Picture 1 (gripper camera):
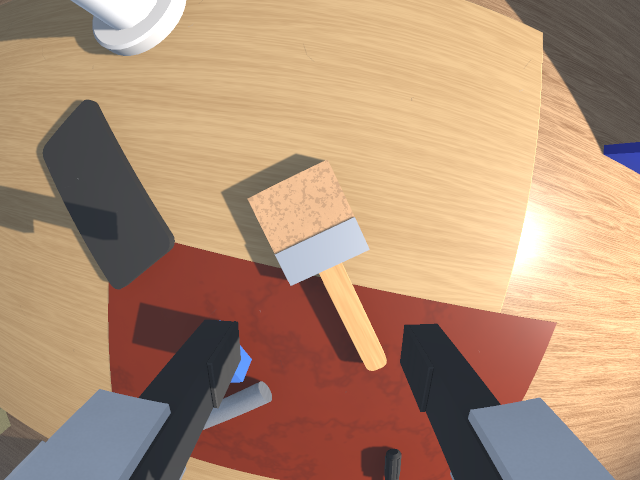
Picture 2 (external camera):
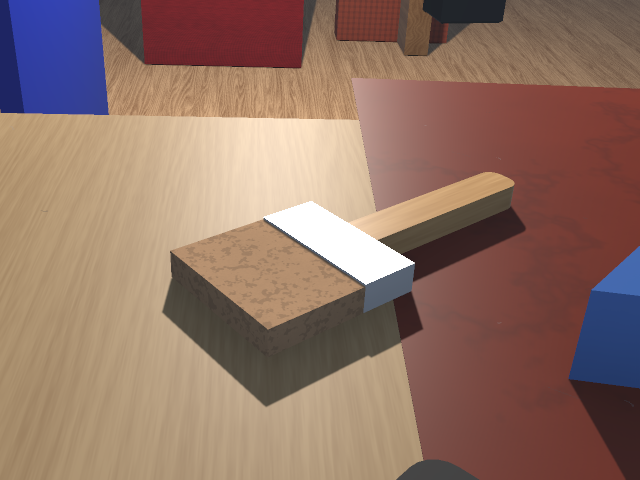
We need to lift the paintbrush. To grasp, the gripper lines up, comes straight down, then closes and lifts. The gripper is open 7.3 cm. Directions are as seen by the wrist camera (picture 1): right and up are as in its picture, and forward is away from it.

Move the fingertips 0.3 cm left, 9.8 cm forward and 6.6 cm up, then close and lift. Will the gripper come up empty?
Yes

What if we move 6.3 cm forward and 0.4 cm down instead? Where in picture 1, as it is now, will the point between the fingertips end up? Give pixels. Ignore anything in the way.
(320, 319)

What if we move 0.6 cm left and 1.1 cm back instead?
(305, 352)
